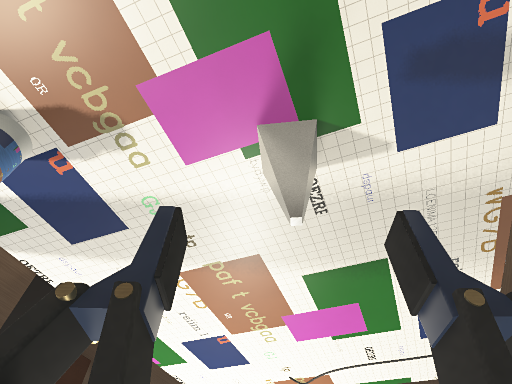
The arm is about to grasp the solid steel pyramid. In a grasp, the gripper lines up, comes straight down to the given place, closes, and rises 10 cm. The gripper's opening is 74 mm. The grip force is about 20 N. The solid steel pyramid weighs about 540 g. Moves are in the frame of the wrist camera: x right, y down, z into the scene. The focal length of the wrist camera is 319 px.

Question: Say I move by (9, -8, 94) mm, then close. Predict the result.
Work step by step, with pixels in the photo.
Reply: Open fingertips: (229, 197) and (342, 199)
Their height above the table: 63 mm
Way in: clear.
The fingers overlap it by 22 mm from their tips.
Width at the pads: 17 mm
Once gripped, the pads press on it about 15° from head-on.
Weight: about 540 g
Center of mass: (290, 165), 0 mm horizontally from the middle of where it's gripped
The pads can hold that.
Answer: It's held firmly, and lifts cleanly.
